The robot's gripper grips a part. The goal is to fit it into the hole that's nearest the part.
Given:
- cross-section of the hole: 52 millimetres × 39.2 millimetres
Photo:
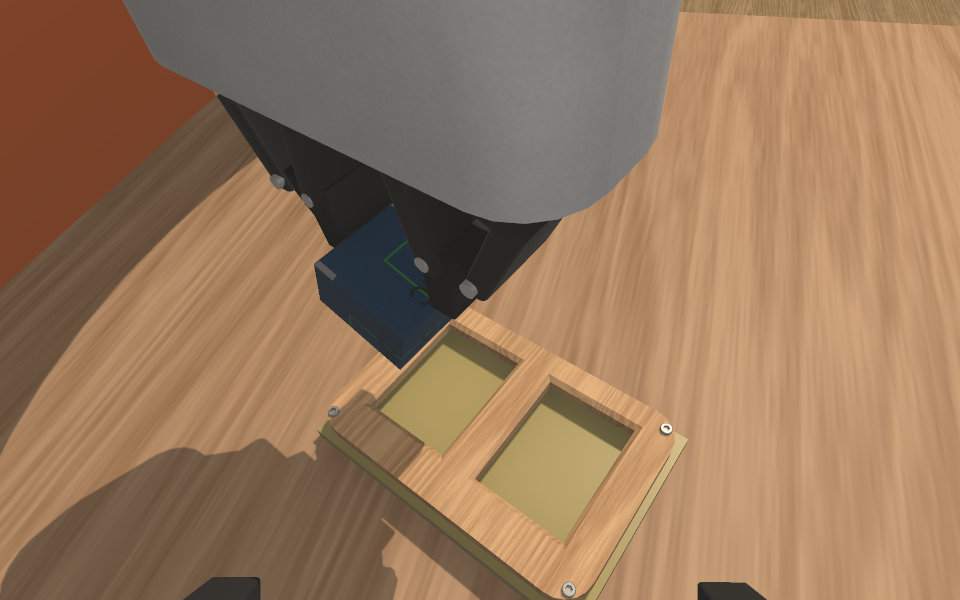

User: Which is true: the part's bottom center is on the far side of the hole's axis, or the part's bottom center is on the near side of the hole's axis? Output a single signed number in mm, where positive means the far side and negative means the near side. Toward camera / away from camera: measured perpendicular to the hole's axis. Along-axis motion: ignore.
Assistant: -1.8
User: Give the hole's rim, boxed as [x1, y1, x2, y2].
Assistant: [370, 321, 518, 453]
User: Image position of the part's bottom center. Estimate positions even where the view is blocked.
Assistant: [410, 289]
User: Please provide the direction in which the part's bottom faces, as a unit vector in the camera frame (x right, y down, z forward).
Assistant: [-0.16, 0.47, 0.87]
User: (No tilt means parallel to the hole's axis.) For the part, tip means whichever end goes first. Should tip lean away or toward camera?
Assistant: toward
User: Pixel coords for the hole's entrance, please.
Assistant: [445, 381]
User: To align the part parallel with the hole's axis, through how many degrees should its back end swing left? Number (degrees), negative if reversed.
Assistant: +11
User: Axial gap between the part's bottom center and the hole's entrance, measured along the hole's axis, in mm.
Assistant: 63.5 mm
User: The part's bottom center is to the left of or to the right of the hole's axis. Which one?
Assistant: Left
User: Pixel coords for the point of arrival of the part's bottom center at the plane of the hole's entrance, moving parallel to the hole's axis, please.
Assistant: [437, 387]
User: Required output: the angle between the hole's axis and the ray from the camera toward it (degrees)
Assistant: 33°
